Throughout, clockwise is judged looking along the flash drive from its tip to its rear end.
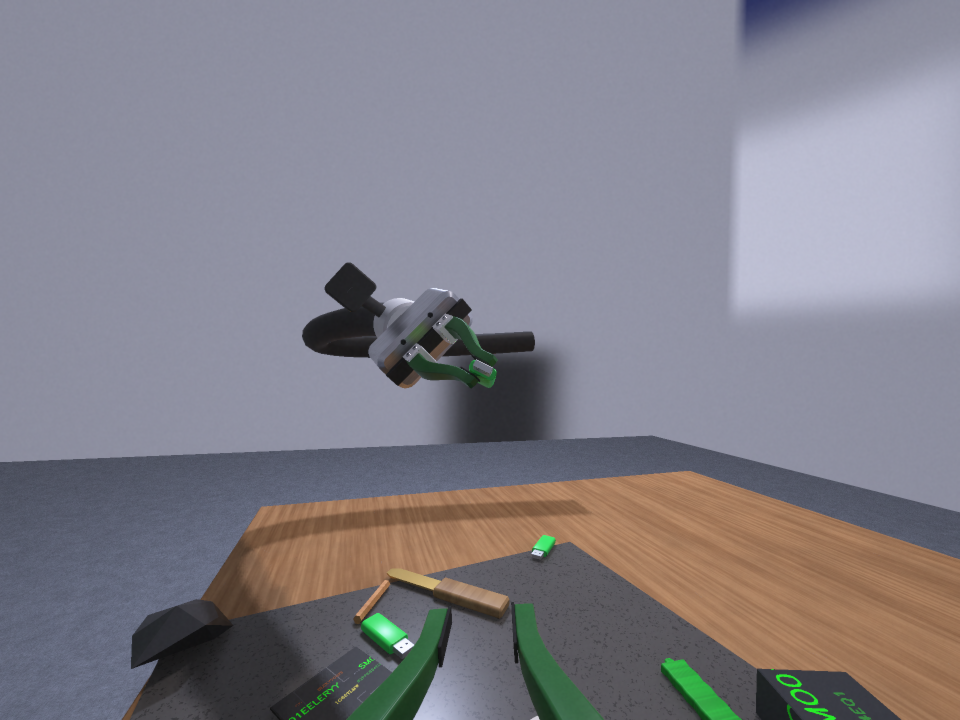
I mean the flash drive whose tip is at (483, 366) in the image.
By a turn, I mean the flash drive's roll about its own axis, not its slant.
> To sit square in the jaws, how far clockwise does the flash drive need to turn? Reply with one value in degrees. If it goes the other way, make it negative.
16
